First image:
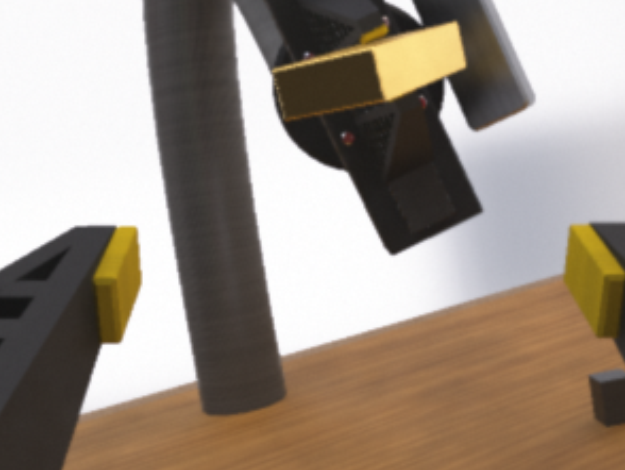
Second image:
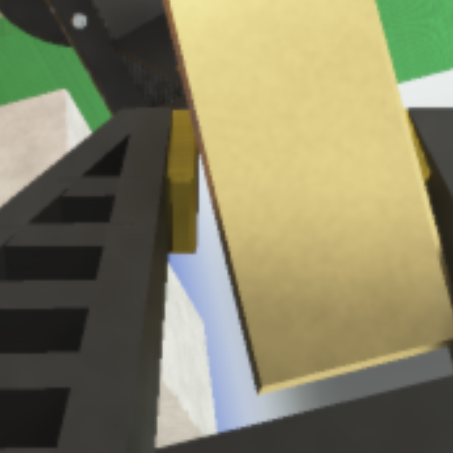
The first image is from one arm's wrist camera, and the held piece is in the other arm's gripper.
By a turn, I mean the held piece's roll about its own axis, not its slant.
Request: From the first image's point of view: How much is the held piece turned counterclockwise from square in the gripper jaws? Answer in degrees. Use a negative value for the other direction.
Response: -13

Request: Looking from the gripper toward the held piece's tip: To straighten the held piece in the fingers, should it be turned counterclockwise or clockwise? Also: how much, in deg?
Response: 13 degrees clockwise

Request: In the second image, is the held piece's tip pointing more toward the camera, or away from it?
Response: away

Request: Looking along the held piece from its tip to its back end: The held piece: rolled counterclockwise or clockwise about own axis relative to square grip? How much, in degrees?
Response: 13 degrees clockwise
